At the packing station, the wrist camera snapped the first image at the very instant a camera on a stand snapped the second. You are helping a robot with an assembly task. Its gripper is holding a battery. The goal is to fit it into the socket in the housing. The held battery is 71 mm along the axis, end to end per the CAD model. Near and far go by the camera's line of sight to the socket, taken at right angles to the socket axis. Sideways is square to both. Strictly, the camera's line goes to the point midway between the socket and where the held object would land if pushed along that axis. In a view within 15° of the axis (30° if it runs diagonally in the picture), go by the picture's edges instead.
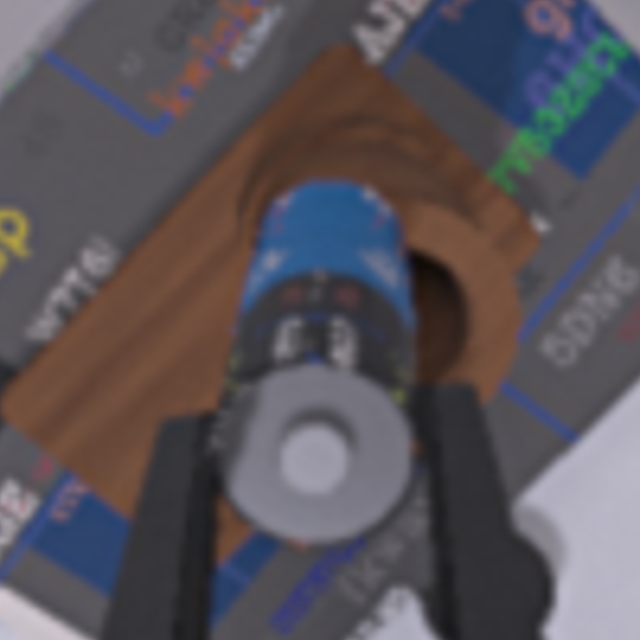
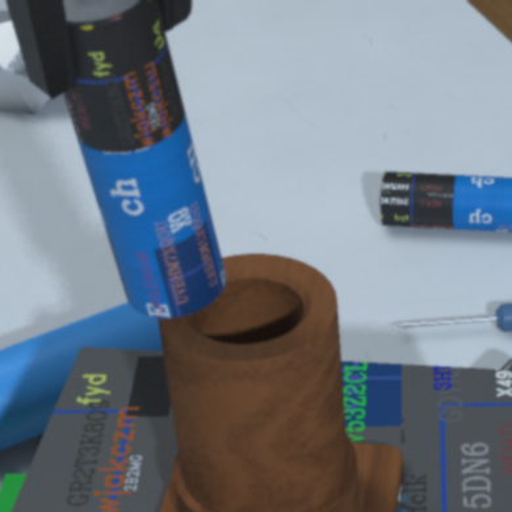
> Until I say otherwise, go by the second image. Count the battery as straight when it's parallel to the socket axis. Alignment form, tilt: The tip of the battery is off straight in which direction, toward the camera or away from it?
The tip is off straight by 4° away from the camera.
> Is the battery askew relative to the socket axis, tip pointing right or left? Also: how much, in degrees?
6 deg right
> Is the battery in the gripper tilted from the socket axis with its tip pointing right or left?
right
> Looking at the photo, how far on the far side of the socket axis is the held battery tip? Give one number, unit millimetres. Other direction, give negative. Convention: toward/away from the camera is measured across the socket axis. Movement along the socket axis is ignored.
6
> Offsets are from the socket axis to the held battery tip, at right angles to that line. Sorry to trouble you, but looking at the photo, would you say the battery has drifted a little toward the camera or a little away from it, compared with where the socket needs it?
away
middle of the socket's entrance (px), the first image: (394, 326)
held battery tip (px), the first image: (331, 252)
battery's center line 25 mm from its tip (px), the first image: (326, 309)
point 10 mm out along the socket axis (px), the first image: (404, 348)
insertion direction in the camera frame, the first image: [-0.09, -0.38, 0.92]
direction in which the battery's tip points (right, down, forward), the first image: [0.03, -0.40, 0.92]
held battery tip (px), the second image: (176, 285)
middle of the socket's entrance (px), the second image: (247, 305)
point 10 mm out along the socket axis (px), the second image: (243, 266)
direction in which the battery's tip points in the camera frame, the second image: [0.06, 0.70, 0.71]
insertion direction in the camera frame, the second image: [-0.02, 0.76, 0.65]
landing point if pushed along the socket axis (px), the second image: (177, 295)
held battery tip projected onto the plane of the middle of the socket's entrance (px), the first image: (329, 247)
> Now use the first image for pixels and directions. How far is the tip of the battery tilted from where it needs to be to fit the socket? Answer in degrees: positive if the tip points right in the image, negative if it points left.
+7°
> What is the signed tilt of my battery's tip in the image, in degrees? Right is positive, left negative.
7°
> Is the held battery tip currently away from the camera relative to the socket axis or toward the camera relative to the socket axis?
toward
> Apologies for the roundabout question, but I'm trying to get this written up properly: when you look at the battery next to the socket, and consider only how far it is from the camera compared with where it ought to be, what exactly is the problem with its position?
It's too close to the camera
